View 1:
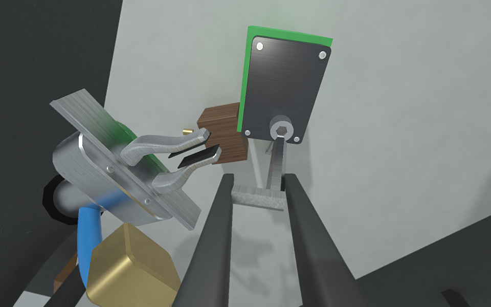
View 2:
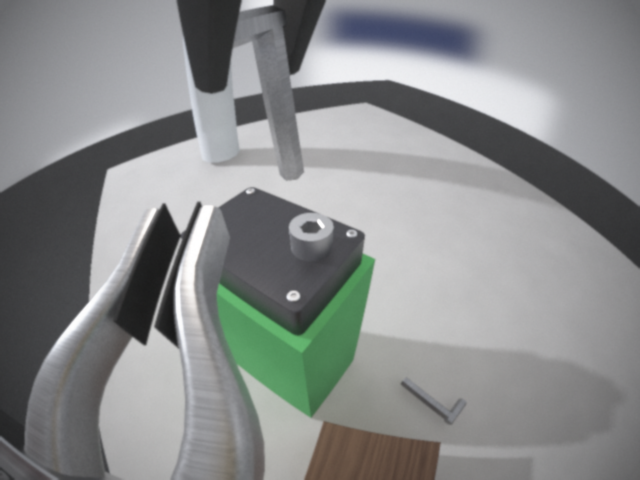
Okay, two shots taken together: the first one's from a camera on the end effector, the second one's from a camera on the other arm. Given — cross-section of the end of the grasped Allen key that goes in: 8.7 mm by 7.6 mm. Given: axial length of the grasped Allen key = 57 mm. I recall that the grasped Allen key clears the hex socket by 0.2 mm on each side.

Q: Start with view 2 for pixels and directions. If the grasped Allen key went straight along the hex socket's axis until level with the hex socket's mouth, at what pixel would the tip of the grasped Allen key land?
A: x=295, y=228
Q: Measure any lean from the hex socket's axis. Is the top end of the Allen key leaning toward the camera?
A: Yes
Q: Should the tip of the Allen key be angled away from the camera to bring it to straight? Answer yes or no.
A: no
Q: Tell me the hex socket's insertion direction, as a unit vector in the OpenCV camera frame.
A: [0.00, 0.74, 0.67]
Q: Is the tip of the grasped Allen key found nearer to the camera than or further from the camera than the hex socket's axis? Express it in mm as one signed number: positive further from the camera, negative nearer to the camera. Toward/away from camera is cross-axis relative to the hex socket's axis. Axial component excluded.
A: -1
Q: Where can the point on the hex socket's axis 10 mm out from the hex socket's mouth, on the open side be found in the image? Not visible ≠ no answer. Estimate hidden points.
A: x=310, y=205
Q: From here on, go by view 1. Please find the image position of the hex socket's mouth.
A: x=281, y=131
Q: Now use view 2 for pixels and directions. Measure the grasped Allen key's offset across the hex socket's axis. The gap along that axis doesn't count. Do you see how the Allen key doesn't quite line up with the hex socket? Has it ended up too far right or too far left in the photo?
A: It's ended up too far left.
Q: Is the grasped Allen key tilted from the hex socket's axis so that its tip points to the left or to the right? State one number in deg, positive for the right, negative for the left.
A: 5
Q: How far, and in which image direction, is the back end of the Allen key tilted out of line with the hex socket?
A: 5° to the left
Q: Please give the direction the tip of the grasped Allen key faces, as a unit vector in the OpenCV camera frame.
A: [0.09, 0.65, 0.75]
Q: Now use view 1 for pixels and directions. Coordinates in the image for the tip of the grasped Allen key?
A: x=280, y=142
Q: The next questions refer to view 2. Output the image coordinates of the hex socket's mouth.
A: x=311, y=226
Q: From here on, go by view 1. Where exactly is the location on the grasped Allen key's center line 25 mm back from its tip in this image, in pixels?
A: x=277, y=163
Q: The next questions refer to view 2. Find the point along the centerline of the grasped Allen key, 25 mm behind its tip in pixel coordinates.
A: x=280, y=109
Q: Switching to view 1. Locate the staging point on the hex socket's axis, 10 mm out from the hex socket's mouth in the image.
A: x=283, y=137
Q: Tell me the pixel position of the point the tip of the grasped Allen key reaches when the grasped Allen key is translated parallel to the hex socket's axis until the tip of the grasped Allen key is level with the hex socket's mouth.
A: x=277, y=125
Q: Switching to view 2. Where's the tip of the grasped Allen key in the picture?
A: x=292, y=174
